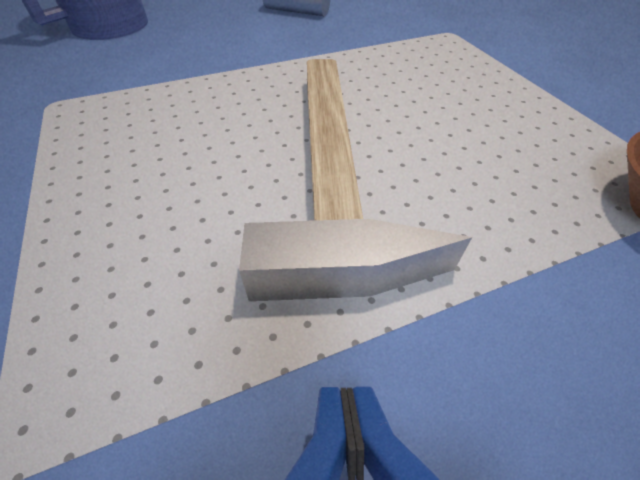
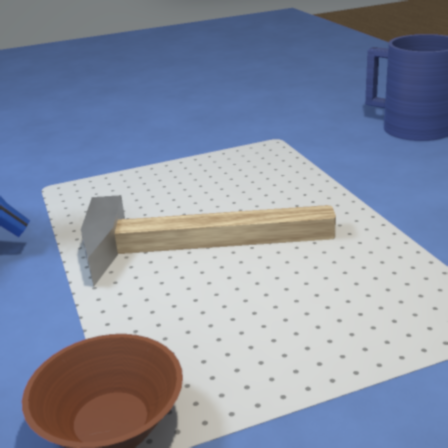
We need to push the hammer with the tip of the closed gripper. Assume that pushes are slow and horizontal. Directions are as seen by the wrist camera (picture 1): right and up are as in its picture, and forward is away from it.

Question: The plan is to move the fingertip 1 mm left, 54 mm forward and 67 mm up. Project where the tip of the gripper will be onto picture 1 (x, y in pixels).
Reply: (335, 217)

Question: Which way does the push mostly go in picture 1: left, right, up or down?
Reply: up

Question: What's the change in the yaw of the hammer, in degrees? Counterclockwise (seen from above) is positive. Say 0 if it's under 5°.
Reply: 0

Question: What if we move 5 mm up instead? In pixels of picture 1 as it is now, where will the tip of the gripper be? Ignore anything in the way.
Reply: (346, 384)
